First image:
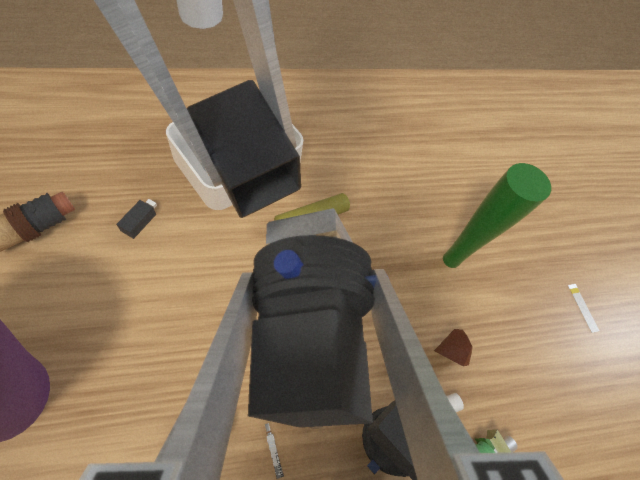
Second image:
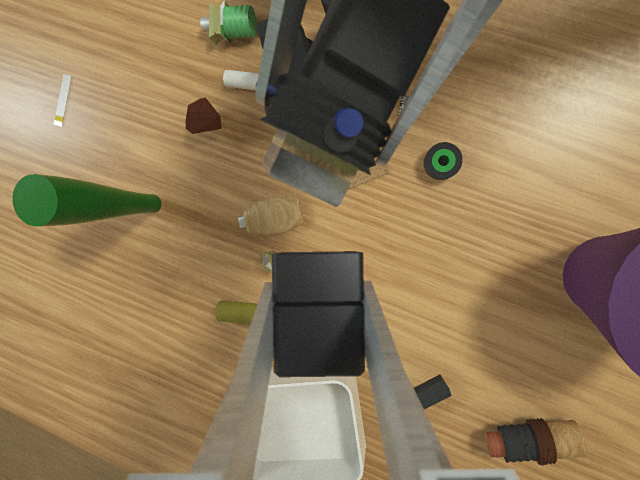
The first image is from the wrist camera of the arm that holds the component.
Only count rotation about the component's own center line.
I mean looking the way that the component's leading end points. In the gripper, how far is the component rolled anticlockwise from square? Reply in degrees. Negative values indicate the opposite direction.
19
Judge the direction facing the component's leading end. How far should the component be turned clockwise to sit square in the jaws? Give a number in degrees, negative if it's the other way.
-19
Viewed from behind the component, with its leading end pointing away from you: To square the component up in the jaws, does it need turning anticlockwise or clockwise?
Clockwise
